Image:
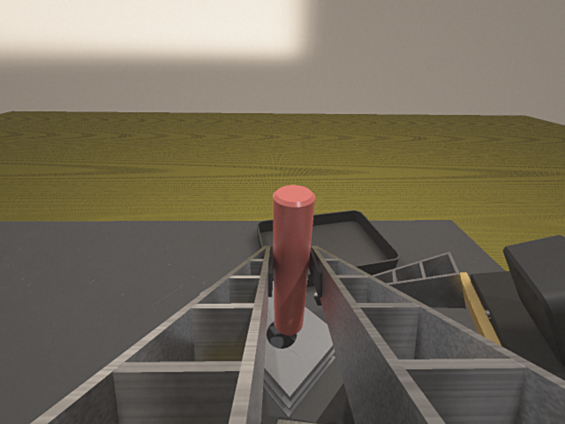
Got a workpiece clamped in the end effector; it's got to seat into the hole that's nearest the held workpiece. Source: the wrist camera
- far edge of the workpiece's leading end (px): (288, 312)
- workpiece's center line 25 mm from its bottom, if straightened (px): (289, 297)

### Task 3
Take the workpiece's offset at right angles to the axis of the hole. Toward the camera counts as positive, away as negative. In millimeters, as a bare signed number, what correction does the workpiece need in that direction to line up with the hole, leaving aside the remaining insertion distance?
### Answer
-16

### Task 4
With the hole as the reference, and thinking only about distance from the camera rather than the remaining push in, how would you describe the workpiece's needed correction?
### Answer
Further from the camera
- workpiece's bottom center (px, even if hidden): (288, 322)
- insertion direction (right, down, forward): [-0.01, 0.84, 0.54]
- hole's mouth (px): (281, 333)
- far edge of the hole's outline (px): (282, 319)
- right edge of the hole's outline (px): (297, 334)
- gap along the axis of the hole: 39 mm
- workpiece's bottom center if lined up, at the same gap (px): (282, 301)
